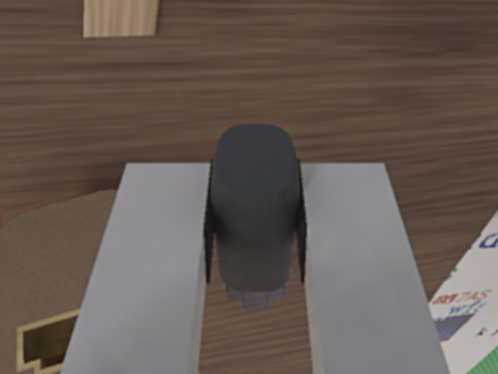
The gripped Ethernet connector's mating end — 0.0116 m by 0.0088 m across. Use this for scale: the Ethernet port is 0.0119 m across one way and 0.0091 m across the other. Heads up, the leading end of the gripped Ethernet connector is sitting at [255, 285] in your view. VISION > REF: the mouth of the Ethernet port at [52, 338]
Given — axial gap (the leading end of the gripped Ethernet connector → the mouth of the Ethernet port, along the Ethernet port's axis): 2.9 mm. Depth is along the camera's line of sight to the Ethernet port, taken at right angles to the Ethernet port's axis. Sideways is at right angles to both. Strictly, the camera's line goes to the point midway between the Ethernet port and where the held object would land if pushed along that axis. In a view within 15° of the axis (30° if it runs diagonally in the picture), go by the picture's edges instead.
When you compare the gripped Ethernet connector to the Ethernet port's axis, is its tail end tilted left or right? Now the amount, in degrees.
Right, 1°
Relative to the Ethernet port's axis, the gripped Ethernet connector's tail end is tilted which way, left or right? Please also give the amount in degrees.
Right, 1°
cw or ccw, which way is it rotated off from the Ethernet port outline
cw
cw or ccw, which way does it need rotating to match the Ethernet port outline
ccw
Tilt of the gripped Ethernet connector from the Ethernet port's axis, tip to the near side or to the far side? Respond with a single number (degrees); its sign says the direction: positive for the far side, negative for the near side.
6
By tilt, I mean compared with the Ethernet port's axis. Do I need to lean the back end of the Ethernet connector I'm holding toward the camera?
No.
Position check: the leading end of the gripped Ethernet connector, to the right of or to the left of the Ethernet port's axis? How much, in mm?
Right, 41.7 mm
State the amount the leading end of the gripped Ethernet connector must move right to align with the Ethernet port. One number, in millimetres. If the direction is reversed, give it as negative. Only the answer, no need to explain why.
-41.7
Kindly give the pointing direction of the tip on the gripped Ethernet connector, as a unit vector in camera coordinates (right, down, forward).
[0.00, 0.65, 0.76]
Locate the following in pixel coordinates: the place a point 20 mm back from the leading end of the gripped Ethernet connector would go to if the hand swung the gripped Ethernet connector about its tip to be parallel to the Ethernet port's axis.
[249, 234]
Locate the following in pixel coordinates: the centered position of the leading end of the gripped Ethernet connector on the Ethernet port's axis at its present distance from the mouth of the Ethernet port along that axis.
[48, 332]
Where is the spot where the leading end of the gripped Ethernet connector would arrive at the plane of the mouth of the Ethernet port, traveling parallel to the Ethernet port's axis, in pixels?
[256, 291]
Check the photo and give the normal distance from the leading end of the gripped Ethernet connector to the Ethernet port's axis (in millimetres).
43.0 mm
